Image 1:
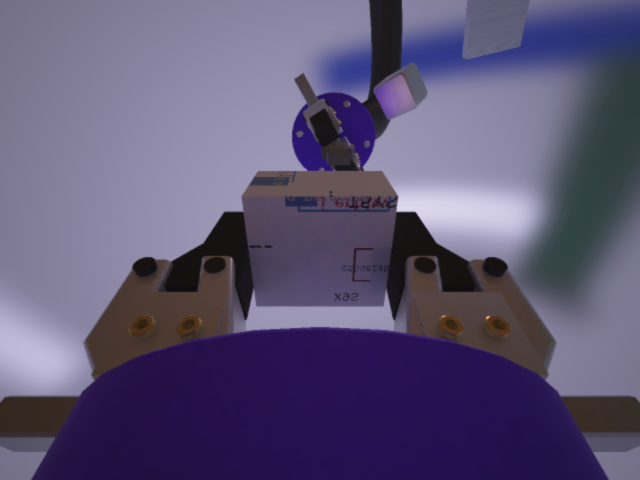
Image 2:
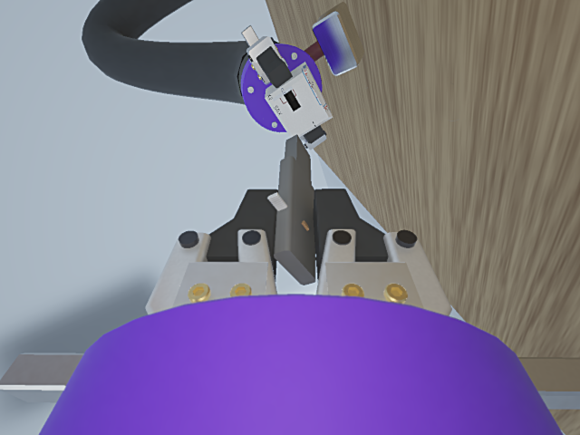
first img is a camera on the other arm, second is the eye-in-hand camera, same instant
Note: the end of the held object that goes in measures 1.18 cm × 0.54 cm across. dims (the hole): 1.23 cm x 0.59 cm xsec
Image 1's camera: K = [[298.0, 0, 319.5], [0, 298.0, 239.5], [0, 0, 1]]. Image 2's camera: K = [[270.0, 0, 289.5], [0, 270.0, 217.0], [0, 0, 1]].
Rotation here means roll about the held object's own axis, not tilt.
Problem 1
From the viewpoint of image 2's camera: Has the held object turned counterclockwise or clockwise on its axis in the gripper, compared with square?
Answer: counterclockwise
